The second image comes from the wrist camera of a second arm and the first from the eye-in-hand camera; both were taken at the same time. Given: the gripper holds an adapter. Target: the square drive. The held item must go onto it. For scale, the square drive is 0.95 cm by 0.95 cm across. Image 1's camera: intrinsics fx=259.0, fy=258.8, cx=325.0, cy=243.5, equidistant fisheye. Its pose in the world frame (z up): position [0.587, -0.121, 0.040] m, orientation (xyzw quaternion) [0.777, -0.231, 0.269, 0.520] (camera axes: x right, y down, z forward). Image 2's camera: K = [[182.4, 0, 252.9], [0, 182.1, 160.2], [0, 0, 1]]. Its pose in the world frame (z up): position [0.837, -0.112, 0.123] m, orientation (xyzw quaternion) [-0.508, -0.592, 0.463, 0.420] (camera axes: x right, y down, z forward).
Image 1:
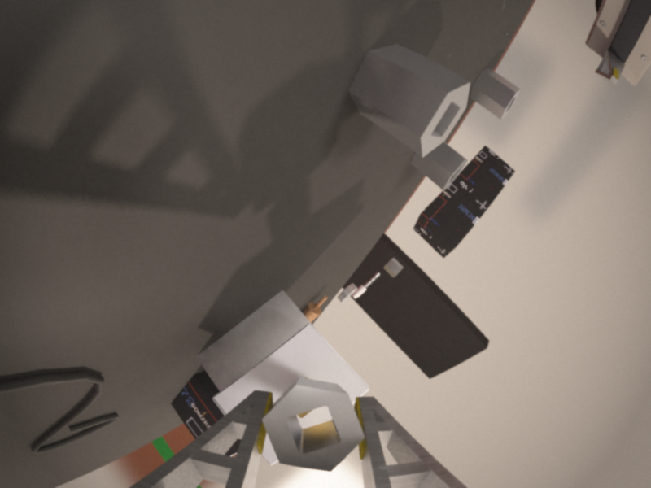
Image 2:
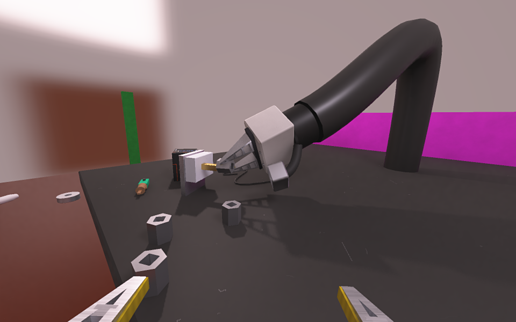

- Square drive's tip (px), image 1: (302, 399)
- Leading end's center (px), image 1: (311, 410)
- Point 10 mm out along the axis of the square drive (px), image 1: (300, 404)
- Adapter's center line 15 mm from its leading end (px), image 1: (313, 422)
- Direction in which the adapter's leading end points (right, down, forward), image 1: [-0.07, 0.42, 0.91]
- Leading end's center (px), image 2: (219, 165)
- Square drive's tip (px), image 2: (217, 167)
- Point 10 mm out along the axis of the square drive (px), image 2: (222, 168)
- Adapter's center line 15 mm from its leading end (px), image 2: (227, 165)
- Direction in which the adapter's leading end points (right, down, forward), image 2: [-0.96, -0.04, 0.28]
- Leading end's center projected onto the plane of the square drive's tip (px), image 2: (217, 165)
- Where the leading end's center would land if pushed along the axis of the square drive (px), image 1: (312, 408)
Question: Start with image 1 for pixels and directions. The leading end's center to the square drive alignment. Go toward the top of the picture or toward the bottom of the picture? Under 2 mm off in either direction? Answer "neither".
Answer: Up
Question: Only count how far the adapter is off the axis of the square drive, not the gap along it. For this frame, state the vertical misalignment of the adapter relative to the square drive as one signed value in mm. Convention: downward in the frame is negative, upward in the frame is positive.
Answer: -3.1 mm
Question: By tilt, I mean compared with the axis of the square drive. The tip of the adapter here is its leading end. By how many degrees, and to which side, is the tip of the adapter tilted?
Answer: 2° to the left
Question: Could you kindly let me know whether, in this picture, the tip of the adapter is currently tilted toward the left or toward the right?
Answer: The tip is tilted toward the left.
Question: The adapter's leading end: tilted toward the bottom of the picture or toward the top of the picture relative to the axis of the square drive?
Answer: Up
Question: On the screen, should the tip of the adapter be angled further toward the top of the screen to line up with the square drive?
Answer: No
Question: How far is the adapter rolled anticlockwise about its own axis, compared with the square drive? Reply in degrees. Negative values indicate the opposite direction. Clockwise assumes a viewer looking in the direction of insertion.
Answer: -22
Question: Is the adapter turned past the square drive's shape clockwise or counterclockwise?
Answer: clockwise
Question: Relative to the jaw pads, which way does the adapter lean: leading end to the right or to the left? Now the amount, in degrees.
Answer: Left, 2°
